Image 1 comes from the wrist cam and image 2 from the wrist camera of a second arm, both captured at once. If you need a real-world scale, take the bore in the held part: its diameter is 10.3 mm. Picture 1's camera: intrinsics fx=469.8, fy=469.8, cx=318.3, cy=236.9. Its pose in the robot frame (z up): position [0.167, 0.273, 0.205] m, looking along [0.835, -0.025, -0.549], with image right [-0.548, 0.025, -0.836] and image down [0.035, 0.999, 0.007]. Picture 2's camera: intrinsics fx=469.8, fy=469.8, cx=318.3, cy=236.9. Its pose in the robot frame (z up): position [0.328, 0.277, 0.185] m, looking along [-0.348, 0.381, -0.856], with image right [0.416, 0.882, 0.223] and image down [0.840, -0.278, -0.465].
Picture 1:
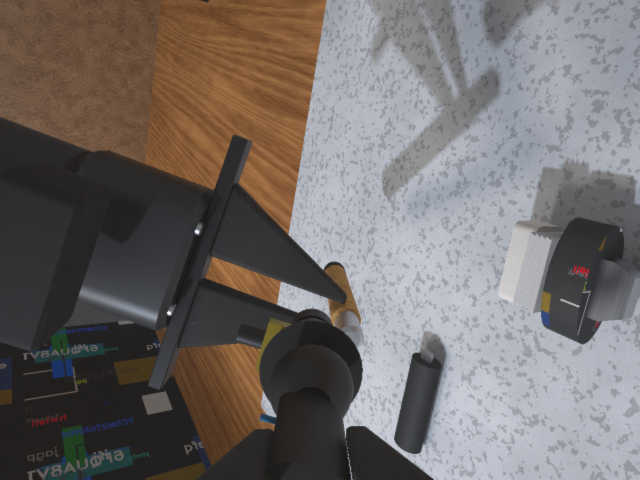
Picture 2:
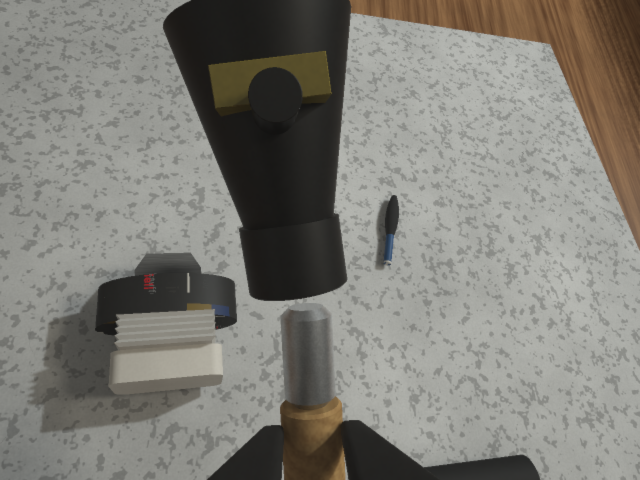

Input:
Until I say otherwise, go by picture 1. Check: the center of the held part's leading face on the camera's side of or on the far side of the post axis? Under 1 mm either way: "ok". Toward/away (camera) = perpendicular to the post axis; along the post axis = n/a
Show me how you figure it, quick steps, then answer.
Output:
Picture 1: leading end at (311, 330), post at (350, 339)
Picture 2: leading end at (298, 287), post at (305, 306)
Let g be the gap along the axis, d the offset away from picture 1's camera, and s the offset to the right in picture 1
s ≈ -13.5 mm
In picture 1 it looks -6.4 mm out along the axis: 0.4 g + 0.91 d + 0.09 s = -6.4
In picture 2 it looks 3.1 mm out along the axis: 0.98 g + 0.11 d + 0.19 s = 3.1
Solving: g = 6.8 mm, d = -8.7 mm
Answer: camera's side

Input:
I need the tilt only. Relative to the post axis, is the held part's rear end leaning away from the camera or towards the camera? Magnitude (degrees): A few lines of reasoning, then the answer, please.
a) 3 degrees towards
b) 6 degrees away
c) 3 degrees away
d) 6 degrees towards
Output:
Leading end at (311, 330)
50 mm back along its center line: (311, 385)
If it were straight, that would be at (314, 406)
The difference has a component of 20.1 px towards the camera
At about 3.76 px/mm, that's 20.1 / 3.76 = 5.3 mm
Its rear end leans asin(5.3 / 50) = 6° that way, so its leading end points away from the camera
Answer: d
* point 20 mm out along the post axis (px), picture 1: (356, 364)
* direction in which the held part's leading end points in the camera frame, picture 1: [-0.01, -0.07, 1.00]
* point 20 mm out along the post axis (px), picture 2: (300, 203)
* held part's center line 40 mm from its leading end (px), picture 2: (259, 25)
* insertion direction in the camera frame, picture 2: [0.05, 1.00, 0.07]
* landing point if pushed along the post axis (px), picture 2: (301, 328)
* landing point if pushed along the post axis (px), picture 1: (311, 323)

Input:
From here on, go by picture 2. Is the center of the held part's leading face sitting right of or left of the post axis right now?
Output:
left

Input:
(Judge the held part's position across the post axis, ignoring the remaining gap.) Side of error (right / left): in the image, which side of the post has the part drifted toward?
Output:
Left
